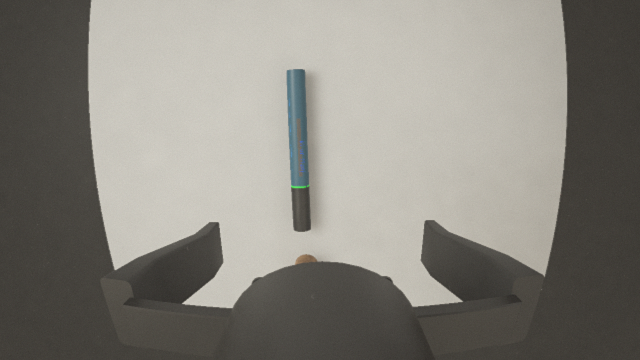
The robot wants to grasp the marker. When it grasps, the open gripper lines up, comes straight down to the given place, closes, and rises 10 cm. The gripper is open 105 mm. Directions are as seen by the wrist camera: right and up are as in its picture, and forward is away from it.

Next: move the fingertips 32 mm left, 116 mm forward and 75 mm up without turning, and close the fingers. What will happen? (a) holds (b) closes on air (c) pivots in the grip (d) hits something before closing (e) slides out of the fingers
a

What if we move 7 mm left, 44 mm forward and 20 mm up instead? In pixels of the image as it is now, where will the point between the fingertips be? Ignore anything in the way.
(310, 200)

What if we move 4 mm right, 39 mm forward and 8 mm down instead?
(328, 244)
